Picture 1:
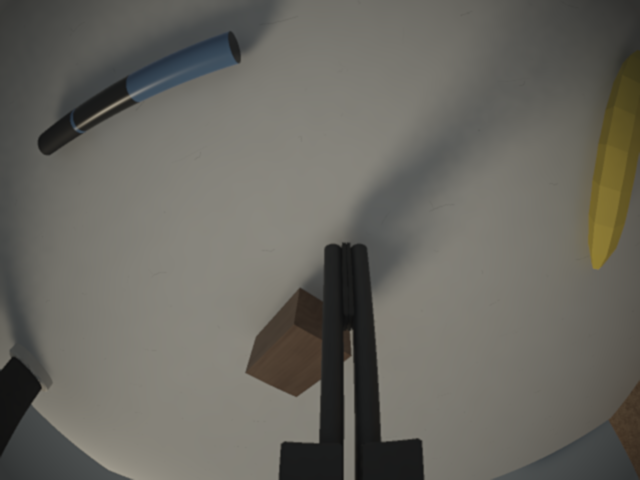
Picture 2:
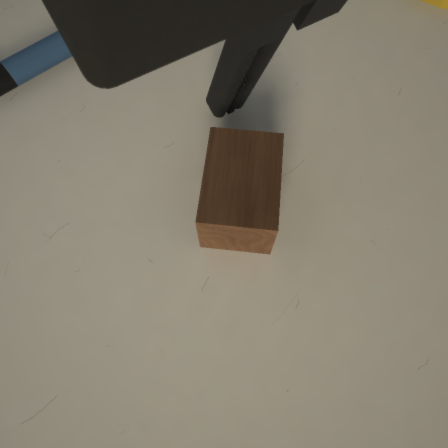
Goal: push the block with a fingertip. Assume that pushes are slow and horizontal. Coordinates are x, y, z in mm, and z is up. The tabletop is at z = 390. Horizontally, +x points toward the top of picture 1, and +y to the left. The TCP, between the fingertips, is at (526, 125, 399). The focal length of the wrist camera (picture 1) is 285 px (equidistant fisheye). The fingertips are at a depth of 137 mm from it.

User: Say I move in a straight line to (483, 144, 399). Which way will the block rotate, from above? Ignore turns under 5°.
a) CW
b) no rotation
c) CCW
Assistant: b

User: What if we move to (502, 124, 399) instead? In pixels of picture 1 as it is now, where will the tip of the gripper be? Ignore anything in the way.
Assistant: (345, 291)

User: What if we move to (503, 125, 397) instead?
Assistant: (343, 288)
